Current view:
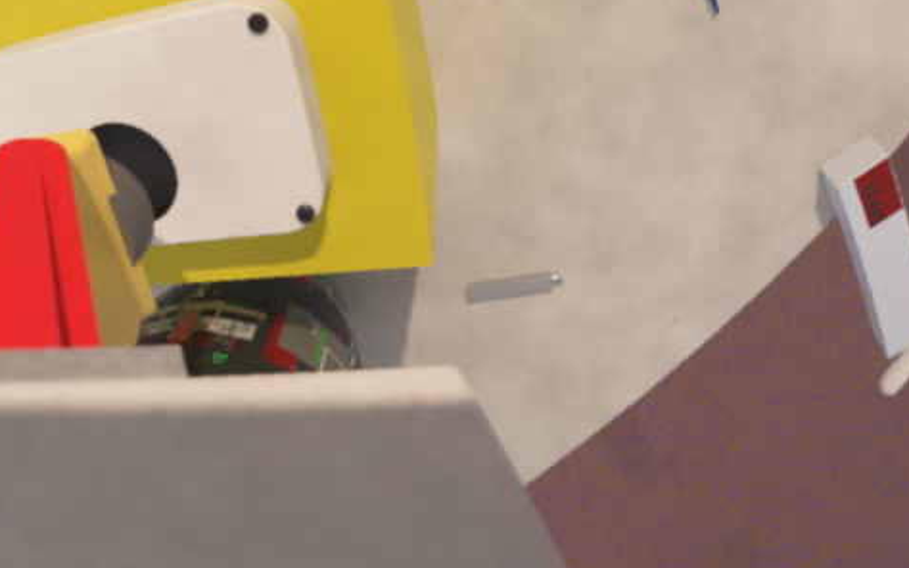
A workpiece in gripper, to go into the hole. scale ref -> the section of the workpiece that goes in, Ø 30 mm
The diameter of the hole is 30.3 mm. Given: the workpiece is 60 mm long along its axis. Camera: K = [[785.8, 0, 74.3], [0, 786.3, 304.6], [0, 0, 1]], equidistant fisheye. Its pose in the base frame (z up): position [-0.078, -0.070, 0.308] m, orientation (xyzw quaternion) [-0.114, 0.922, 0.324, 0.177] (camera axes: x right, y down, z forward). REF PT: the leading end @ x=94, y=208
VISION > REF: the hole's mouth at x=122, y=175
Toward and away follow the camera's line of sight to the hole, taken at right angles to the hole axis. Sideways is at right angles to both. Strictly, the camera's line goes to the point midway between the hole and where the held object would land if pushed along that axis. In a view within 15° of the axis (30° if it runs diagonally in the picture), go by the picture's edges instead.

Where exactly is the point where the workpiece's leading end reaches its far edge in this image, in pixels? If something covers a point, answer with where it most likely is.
x=65, y=244
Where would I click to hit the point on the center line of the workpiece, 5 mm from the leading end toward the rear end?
x=85, y=220
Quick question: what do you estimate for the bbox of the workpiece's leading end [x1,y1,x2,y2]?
[38, 152, 153, 261]
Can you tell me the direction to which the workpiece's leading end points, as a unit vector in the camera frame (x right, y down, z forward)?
[0.43, -0.58, 0.70]
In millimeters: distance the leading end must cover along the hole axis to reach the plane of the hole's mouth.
29.9 mm
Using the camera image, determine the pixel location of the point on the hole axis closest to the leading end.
x=77, y=231
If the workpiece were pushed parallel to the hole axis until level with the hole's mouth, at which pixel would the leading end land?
x=139, y=155
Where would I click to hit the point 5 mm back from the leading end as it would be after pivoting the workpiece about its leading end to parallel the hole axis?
x=85, y=219
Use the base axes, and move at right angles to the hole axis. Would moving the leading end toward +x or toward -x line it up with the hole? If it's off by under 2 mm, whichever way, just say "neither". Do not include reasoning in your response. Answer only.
+x
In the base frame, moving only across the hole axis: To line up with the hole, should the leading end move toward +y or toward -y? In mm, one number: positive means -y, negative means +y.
-7.4
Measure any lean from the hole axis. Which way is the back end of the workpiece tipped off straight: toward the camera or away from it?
The back end is tipped away from the camera.
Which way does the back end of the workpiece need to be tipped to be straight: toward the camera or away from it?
The back end needs to be tipped toward the camera.
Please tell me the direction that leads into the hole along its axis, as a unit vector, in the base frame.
[0.00, 0.00, -1.00]
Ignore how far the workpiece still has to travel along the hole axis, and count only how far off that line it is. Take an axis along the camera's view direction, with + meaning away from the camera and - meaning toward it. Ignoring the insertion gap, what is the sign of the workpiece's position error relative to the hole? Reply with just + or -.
-
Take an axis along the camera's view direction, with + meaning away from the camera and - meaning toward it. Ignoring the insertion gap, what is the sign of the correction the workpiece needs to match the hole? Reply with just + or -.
+
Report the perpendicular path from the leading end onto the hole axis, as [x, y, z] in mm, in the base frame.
[3.5, 7.4, 0.0]
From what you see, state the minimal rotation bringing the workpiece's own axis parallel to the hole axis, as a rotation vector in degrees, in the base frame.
[2, -1, 0]
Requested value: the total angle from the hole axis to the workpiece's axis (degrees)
3
